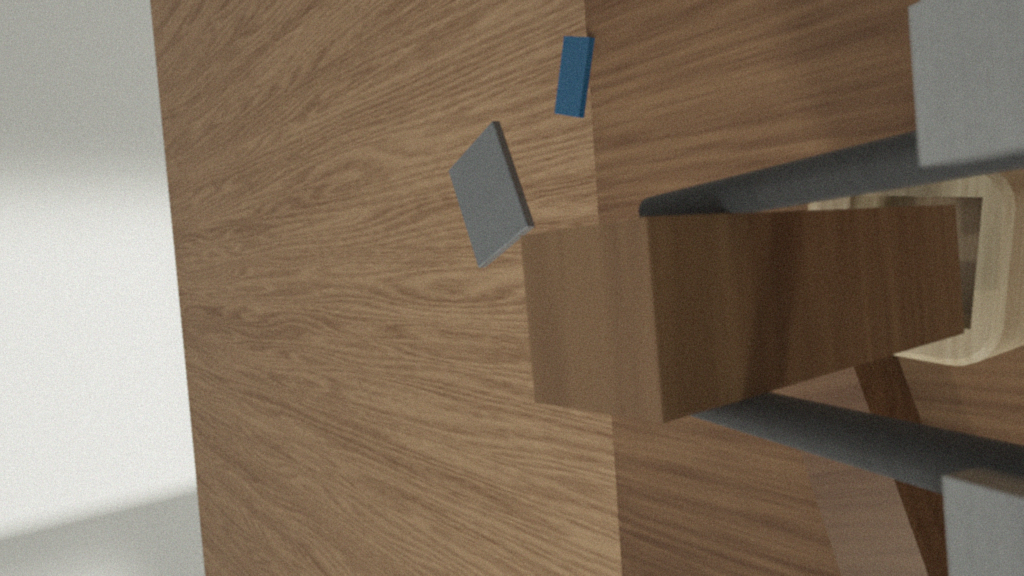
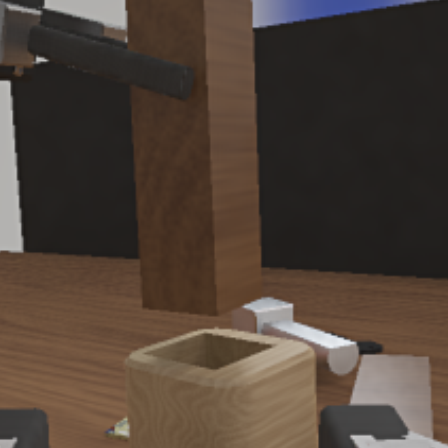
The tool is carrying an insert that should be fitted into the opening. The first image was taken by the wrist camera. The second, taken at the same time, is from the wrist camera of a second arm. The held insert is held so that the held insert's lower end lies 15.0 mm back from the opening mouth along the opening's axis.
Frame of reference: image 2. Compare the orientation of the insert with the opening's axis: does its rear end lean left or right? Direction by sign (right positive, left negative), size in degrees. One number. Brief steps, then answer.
Tip at (203,303)
50 mm back along its center line: (196,154)
If it were straight, that would be at (196,154)
The difference has a component of 0.0 px right
At about 3.03 px/mm, that's 0.0 / 3.03 = 0.0 mm
Its rear end leans asin(0.0 / 50) = 0° that way
=> 0
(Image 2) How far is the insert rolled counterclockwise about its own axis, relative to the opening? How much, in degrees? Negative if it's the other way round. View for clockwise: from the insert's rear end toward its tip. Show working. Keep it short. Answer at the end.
Across its tip, its midline runs from (168,299) to (241,306)
Matched to the opening, that would run from (172,298) to (237,308)
So it's rolled about 8° counterclockwise
=> +8
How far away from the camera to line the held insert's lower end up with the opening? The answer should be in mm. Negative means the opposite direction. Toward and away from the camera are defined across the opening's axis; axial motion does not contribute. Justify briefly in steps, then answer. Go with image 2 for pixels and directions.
Image 2: tip at (203,303), opening at (209,349)
Image 1: tip at (893,272), opening at (907,258)
Let g be the gap along the axis, d the offset away from image 2's camera, and s the offset to the right in image 2
s ≈ -1.4 mm
In image 2 it looks 15.5 mm out along the axis: 0.96 g + 0.27 d = 15.5
In image 1 it looks 2.8 mm across the axis (down is positive): 0.87 d + 0.48 s = 2.8
Solving: g = 15.0 mm, d = 4.0 mm
=> -4.0
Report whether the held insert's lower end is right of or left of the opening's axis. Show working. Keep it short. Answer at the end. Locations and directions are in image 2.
Tip at (203,303), opening at (209,349)
Gap along the axis ≈ 15.0 mm
Pushed straight in, it lands at (205,346)
Its miss has a component of 4.2 px left
Scale that way ≈ 2.96 px/mm
Offset = 4.2 / 2.96 = 1.4 mm
=> left
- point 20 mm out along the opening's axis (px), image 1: (868,263)
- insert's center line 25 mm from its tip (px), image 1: (839,280)
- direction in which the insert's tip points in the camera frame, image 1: [0.80, -0.09, 0.59]
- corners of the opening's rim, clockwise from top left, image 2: (141,353), (205,332), (277,345), (215,370)
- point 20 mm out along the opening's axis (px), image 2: (207,291)
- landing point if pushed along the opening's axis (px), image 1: (921,267)
